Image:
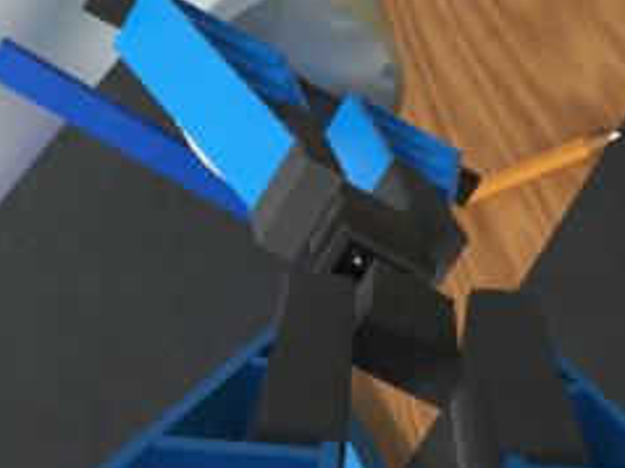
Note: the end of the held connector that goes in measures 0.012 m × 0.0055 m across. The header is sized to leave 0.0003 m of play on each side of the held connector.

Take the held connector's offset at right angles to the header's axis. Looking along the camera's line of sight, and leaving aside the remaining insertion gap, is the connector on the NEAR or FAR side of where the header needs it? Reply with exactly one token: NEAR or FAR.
NEAR
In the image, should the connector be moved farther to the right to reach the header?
No
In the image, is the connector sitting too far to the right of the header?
Yes
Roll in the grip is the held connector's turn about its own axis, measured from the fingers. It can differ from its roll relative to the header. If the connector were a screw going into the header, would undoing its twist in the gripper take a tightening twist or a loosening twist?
It would take a loosening twist of 23.6 degrees.
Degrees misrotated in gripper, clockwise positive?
+23.6°
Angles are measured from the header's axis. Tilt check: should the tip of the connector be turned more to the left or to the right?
left
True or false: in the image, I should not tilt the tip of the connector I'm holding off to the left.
False
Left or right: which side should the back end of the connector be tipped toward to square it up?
Right
